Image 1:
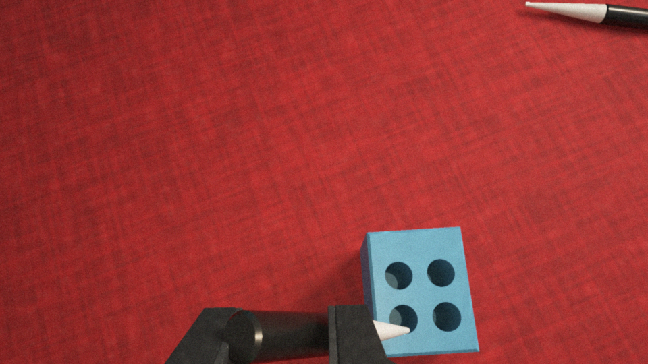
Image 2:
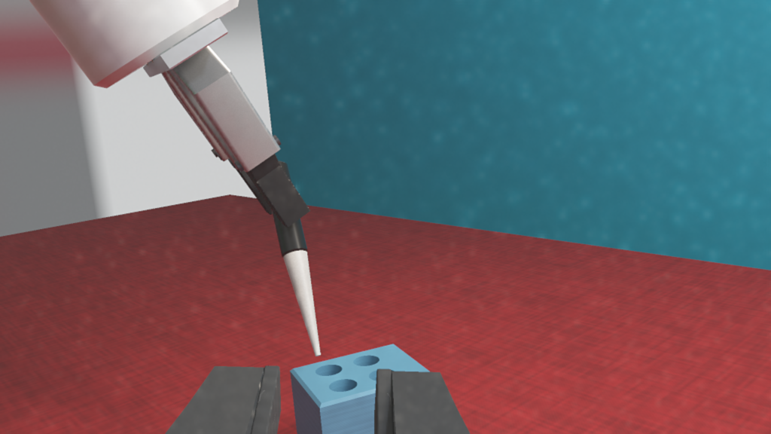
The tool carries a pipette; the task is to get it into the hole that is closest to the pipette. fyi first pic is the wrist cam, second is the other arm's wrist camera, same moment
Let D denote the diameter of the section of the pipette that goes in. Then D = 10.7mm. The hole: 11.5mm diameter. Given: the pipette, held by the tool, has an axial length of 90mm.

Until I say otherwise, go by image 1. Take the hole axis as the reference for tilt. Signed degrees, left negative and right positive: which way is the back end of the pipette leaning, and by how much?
-33°
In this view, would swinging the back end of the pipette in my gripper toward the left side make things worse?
Yes
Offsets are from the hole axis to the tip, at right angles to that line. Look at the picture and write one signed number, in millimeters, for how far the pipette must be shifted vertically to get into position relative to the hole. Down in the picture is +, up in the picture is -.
-4.0 mm
